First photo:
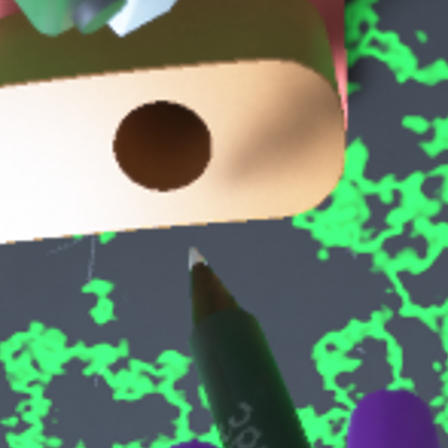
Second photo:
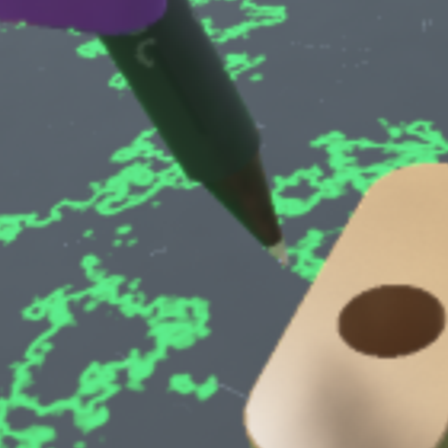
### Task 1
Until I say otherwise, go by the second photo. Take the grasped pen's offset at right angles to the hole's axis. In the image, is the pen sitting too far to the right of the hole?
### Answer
No
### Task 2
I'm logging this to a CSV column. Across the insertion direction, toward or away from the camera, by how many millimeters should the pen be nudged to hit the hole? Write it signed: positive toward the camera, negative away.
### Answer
2.2
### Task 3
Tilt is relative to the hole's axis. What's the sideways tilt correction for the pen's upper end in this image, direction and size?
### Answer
Right, 13°
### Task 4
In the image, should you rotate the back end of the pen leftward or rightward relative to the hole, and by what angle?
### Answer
Rightward, 13°
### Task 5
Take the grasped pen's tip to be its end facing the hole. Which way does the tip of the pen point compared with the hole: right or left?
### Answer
Right
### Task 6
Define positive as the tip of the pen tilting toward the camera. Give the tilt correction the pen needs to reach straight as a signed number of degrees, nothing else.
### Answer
9
